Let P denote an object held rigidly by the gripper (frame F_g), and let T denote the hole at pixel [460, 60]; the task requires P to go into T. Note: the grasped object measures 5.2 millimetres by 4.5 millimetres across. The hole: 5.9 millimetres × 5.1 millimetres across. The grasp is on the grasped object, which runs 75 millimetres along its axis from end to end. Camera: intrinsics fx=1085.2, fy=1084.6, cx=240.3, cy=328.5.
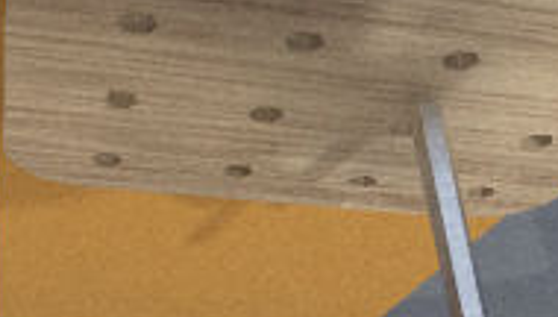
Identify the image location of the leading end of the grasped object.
(424, 106)

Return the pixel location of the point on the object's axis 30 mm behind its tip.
(465, 301)

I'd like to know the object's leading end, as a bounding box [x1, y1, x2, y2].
[407, 98, 440, 114]

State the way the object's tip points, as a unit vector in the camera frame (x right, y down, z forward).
[-0.15, -0.96, 0.25]

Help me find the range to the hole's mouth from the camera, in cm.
16.0 cm

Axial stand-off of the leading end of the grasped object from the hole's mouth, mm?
3.2 mm

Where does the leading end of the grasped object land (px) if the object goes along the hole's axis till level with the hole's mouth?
(423, 87)

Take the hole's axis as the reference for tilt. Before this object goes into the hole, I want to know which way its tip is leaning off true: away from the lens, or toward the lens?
Toward the lens

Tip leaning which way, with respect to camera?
Toward the camera.

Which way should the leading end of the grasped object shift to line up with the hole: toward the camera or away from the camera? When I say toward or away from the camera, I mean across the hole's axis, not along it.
toward

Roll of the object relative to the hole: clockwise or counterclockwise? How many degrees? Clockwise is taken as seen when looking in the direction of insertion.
Can't tell exactly from this view: probably between 7° counterclockwise and 44° counterclockwise. I'd look again from closer, or from another side.

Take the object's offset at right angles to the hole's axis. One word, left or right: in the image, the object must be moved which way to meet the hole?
right

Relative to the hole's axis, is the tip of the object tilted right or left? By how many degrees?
left, 8°

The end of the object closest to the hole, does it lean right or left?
It leans left.
